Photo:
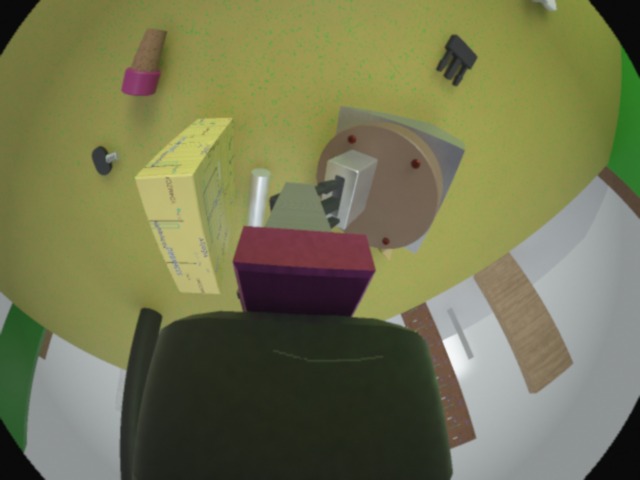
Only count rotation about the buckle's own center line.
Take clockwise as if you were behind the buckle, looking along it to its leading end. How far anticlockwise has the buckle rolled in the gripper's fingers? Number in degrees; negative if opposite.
12
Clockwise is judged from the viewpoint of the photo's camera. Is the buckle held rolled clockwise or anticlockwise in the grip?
anticlockwise
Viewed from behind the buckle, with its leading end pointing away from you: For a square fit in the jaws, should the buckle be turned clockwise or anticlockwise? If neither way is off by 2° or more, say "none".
clockwise
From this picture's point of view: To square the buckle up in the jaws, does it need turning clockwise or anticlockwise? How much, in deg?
12° clockwise
